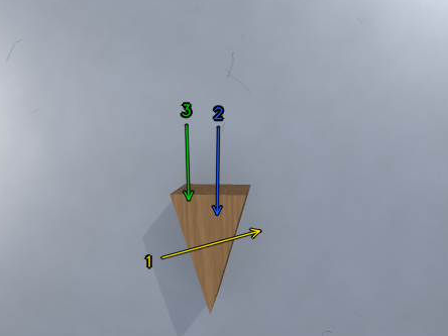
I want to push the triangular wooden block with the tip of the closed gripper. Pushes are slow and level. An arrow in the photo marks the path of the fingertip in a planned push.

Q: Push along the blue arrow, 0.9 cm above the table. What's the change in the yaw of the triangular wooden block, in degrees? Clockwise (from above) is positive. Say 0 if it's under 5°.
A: 0
